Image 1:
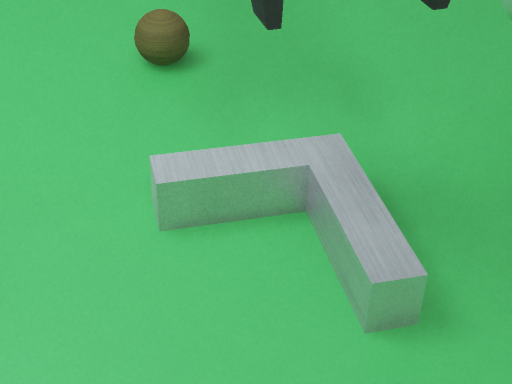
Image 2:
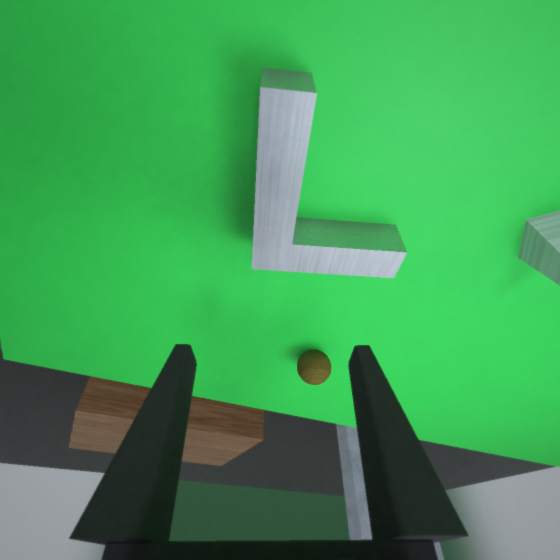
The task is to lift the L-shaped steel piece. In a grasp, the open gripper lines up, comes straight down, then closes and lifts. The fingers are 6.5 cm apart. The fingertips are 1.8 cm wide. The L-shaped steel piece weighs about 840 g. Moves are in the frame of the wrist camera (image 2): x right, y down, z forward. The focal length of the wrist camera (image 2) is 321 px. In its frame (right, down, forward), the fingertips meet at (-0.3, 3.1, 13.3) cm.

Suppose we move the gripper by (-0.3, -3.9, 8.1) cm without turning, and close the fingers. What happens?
A finger hits the L-shaped steel piece on the way in.
